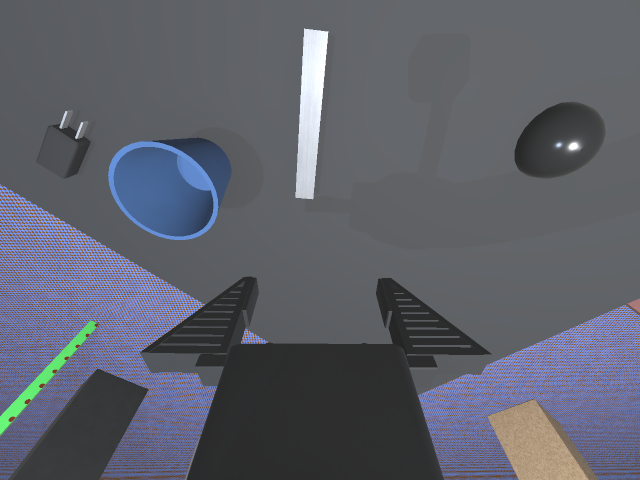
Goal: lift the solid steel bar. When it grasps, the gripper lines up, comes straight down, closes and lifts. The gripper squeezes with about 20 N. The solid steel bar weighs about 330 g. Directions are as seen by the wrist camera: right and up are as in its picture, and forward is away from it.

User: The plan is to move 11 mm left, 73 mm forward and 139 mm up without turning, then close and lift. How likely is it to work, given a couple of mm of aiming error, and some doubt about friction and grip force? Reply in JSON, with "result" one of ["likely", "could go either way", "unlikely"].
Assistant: {"result": "likely"}
